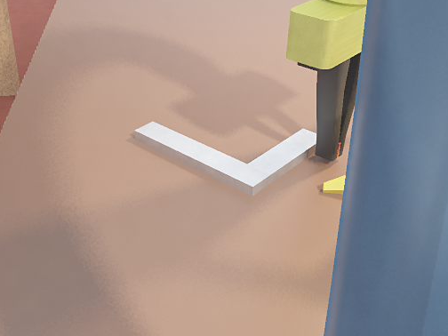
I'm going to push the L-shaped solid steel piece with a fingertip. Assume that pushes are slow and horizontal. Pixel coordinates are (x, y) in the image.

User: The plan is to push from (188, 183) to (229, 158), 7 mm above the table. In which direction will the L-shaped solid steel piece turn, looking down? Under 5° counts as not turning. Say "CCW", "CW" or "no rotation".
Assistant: no rotation
